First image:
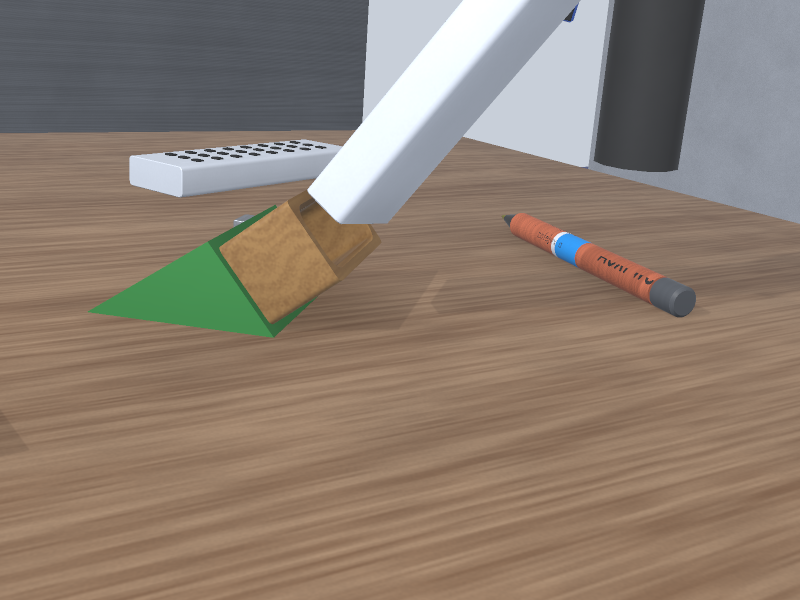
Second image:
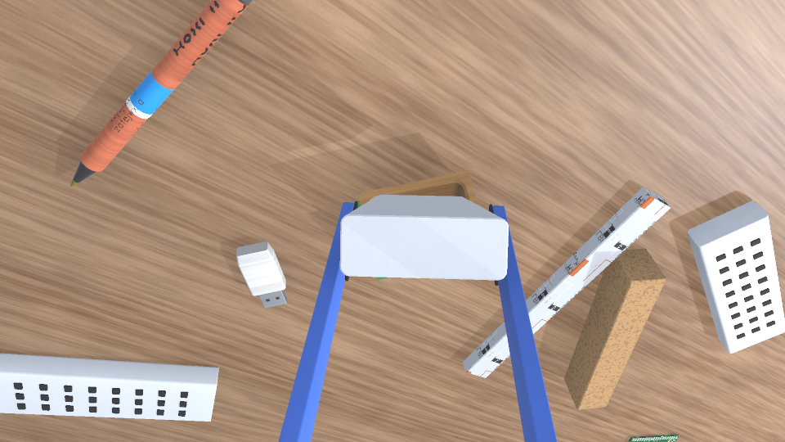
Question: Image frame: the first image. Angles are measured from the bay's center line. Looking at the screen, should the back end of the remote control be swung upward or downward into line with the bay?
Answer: downward
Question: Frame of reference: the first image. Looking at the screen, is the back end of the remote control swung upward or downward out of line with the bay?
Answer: upward
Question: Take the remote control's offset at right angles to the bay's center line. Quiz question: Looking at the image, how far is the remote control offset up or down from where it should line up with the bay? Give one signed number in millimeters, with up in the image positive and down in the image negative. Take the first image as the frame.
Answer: +2.0 mm
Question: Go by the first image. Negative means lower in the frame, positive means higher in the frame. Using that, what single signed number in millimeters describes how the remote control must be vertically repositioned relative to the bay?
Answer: -2.0 mm
